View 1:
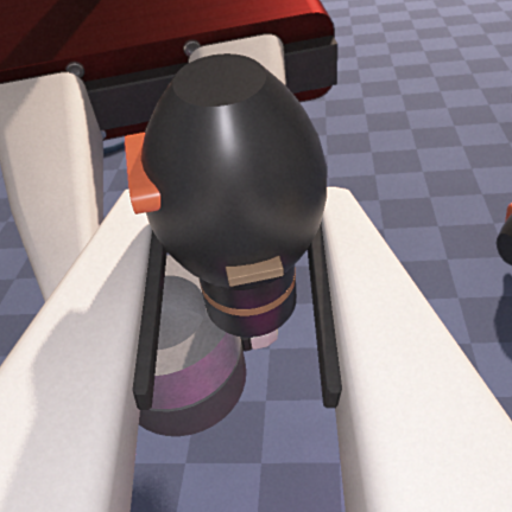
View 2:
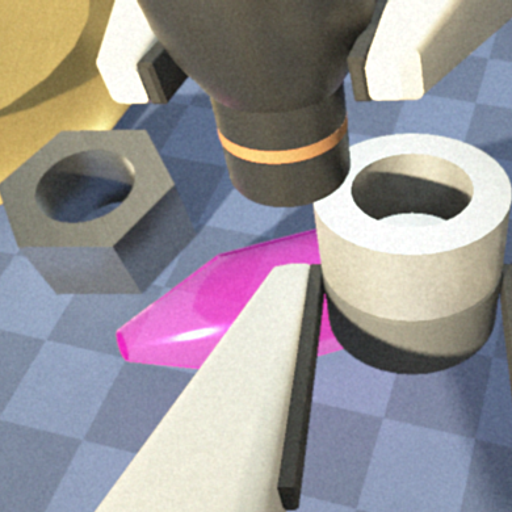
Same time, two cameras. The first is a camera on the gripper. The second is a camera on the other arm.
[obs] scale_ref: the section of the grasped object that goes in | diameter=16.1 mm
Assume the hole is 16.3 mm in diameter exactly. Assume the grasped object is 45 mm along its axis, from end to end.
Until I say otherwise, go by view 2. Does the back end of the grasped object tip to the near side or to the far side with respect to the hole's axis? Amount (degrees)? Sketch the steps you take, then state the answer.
Tip at (291, 172)
20 mm back along its center line: (267, 23)
If it were straight, that would be at (269, 23)
The difference has a component of 0.4 px to the near side
At about 3.87 px/mm, that's 0.4 / 3.87 = 0.1 mm
Its back end leans asin(0.1 / 20) = 0° that way
=> 0°
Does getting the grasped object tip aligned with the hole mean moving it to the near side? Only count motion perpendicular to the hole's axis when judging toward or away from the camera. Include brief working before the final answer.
View 2: tip at (291, 172), hole at (412, 188)
View 1: tip at (251, 301), hole at (160, 311)
Let g be the gap along the axis, d the offset away from view 2's camera, and s the offset to the right in view 2
s ≈ -15.8 mm
In view 2 it looks 2.1 mm out along the axis: 0.81 g + 0.59 d + 0.06 s = 2.1
In view 1 it looks -3.8 mm out along the axis: 0.62 g - 0.79 d + 0.05 s = -3.8
Solving: g = 0.6 mm, d = 4.3 mm
=> yes
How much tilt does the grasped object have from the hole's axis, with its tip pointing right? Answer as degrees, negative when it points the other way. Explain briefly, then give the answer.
Tip at (291, 172)
20 mm back along its center line: (267, 23)
If it were straight, that would be at (269, 23)
The difference has a component of 2.0 px left
At about 8.98 px/mm, that's 2.0 / 8.98 = 0.2 mm
Its back end leans asin(0.2 / 20) = 1° that way, so its tip points right
=> 1
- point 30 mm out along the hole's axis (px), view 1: (117, 188)
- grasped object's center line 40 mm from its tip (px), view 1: (224, 114)
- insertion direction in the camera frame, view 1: [0.09, 0.67, 0.74]
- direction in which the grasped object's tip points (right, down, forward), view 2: [0.01, 0.68, 0.73]
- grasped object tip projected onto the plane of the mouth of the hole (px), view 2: (292, 176)
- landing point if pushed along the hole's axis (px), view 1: (251, 303)
